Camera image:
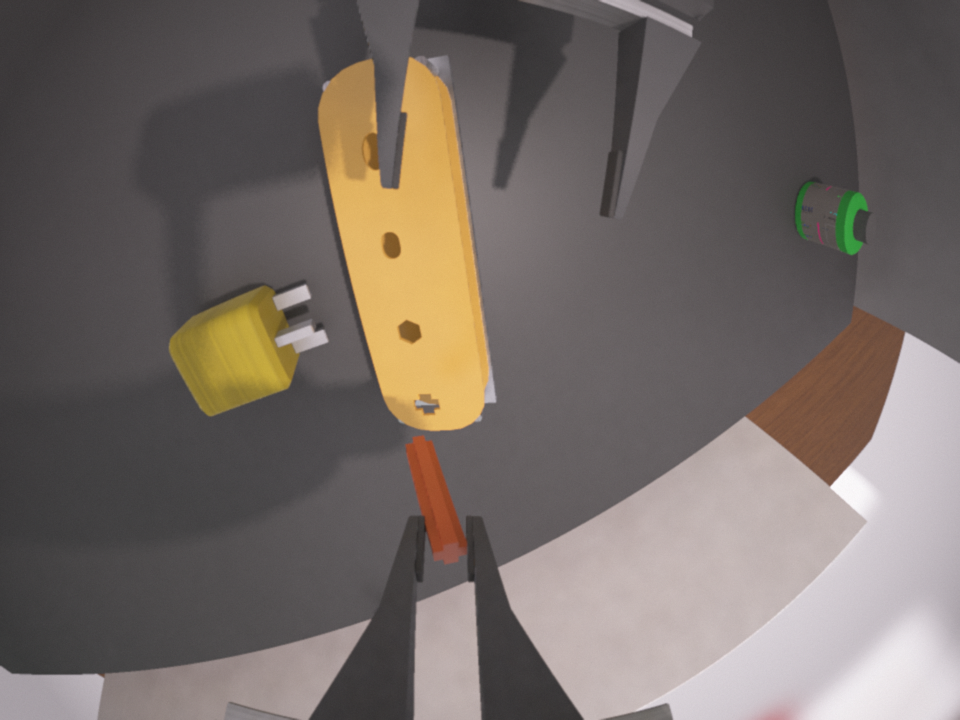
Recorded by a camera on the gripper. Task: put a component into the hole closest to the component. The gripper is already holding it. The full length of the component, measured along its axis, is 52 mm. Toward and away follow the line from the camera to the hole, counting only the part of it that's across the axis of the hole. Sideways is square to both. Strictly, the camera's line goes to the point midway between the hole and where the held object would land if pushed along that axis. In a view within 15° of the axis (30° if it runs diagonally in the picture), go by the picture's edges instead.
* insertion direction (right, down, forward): [0.10, -0.50, 0.86]
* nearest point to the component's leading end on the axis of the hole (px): (410, 448)
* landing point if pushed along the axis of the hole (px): (434, 402)
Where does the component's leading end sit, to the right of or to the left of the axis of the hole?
right
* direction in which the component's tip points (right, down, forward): [-0.30, -0.46, 0.84]
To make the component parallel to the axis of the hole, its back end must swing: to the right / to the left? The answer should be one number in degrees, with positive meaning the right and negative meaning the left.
-21
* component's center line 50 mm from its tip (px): (449, 548)
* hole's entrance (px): (426, 405)
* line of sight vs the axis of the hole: 39°
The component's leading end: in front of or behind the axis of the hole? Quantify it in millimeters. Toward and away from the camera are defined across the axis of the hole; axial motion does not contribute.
in front, 2.9 mm
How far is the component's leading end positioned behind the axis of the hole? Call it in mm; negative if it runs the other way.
-2.9
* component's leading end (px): (419, 446)
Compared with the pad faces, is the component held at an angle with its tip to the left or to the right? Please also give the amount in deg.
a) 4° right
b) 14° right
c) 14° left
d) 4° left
c
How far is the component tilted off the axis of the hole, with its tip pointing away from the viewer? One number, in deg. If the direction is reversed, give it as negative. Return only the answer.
+10
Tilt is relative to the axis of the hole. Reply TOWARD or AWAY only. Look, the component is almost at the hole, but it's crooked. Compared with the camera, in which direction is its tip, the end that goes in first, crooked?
AWAY
